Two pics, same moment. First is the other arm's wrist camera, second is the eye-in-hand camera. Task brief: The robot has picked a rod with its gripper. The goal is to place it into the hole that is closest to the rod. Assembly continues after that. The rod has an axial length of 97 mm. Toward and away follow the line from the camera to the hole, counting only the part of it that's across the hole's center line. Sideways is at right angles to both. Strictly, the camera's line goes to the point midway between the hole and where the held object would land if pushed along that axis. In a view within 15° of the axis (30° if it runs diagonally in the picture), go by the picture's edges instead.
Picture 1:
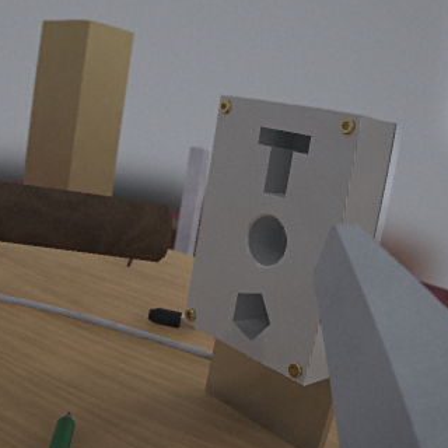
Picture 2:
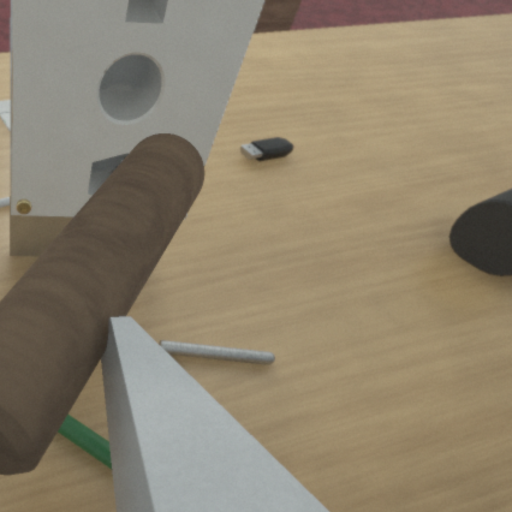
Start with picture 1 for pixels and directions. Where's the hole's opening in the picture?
(265, 240)
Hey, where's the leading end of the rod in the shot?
(166, 234)
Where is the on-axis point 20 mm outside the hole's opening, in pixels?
(235, 241)
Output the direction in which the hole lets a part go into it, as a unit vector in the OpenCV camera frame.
[0.80, -0.06, 0.60]
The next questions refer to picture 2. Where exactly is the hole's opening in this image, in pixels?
(130, 90)
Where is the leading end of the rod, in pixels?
(166, 171)
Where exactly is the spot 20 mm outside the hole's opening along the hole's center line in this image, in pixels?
(139, 117)
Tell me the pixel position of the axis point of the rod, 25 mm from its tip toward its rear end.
(134, 215)
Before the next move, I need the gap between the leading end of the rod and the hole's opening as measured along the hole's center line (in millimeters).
59.1 mm
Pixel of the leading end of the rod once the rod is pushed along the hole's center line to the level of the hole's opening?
(133, 79)
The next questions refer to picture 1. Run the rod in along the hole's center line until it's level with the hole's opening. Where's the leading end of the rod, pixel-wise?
(267, 232)
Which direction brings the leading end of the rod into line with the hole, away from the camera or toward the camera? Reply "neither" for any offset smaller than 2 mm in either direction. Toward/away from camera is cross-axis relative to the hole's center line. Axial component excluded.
neither
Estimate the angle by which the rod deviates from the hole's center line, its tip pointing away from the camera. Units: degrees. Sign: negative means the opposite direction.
-28.7
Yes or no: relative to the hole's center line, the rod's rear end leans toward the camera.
No
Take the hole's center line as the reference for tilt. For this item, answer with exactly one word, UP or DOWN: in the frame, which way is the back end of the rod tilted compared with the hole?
UP
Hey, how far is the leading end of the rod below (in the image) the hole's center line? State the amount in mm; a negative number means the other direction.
-3.5
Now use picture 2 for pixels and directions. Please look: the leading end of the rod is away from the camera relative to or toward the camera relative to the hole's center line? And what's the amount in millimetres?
Toward, 3.1 mm
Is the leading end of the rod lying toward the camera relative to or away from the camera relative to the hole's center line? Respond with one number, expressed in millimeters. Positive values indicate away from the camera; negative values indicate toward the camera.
-3.1
